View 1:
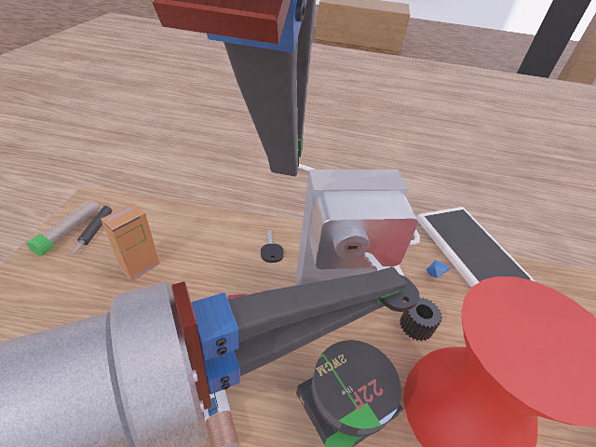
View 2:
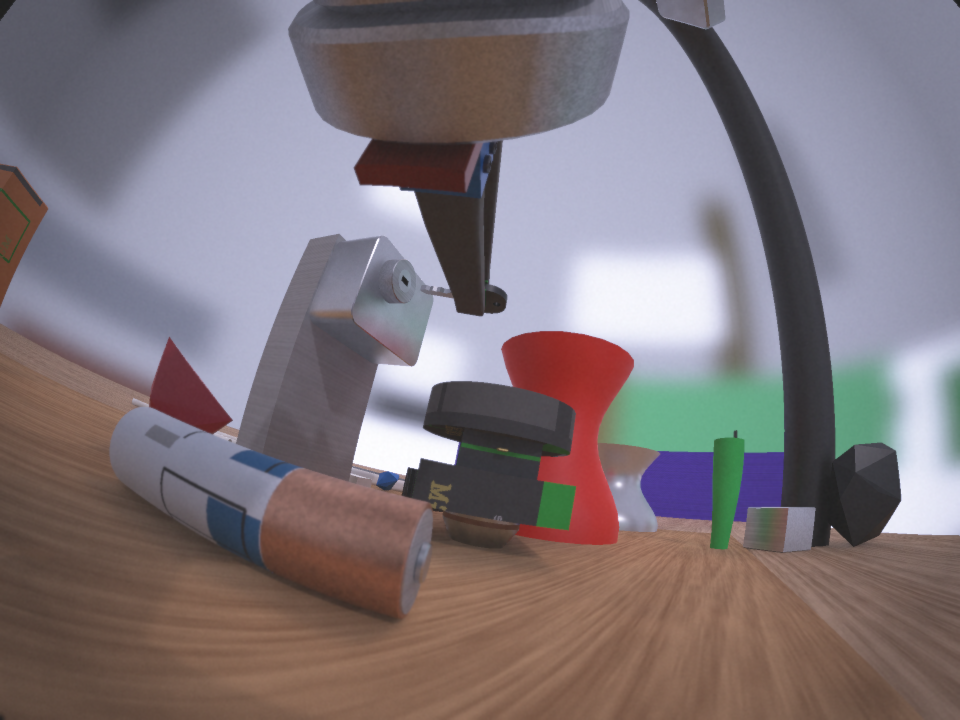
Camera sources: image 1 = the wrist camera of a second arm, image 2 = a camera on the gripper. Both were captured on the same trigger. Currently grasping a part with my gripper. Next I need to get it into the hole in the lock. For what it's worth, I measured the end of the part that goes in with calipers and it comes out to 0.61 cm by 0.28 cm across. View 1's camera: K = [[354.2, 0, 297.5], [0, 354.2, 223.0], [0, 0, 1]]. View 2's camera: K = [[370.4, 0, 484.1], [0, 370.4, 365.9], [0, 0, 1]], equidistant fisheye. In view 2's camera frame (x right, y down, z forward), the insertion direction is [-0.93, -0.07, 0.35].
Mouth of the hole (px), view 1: (352, 247)
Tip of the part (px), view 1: (365, 253)
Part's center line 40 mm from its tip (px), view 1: (403, 299)
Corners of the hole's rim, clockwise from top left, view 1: (348, 246), (357, 245), (356, 249), (347, 249)
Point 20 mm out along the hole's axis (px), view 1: (359, 270)
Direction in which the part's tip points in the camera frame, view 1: [-0.45, -0.63, 0.63]
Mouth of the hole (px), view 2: (404, 281)
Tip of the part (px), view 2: (421, 288)
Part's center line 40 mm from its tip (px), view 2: (495, 300)
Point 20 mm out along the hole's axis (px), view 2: (438, 279)
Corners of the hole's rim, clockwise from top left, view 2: (402, 274), (408, 281), (407, 287), (401, 280)
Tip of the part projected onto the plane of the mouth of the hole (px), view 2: (411, 288)
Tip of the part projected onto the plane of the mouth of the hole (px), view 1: (363, 247)
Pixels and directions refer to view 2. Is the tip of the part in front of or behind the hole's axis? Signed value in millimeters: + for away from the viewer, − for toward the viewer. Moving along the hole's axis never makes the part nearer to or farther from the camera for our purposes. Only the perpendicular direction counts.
6.2
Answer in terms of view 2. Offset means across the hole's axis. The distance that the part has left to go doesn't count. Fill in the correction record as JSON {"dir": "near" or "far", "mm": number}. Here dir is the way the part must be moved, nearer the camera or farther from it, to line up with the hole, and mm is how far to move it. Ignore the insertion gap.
{"dir": "near", "mm": 6.2}
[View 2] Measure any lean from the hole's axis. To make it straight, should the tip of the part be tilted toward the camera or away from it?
The tip should be tilted 17° away from the camera.
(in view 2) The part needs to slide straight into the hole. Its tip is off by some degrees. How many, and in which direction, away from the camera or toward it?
17 degrees, toward the camera.
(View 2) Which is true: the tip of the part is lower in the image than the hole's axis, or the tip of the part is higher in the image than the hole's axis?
Lower
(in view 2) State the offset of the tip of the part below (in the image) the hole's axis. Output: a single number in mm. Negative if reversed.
4.1
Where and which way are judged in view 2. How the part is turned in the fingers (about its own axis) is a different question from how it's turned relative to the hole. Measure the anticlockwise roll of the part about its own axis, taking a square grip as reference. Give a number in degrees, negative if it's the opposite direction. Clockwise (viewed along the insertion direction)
0
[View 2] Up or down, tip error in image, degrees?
Up 11°
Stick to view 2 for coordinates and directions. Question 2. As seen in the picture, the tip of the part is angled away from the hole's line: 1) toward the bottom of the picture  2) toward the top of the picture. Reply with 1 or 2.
2
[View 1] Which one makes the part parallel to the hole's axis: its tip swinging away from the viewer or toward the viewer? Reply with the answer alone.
Away
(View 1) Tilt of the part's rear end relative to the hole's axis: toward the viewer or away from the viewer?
Away
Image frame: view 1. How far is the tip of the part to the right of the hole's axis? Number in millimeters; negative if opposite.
6.8
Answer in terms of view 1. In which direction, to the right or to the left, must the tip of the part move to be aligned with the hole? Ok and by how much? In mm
Left, 6.8 mm
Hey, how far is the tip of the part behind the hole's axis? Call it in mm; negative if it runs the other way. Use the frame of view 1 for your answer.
2.9
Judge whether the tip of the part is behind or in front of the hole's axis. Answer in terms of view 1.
Behind
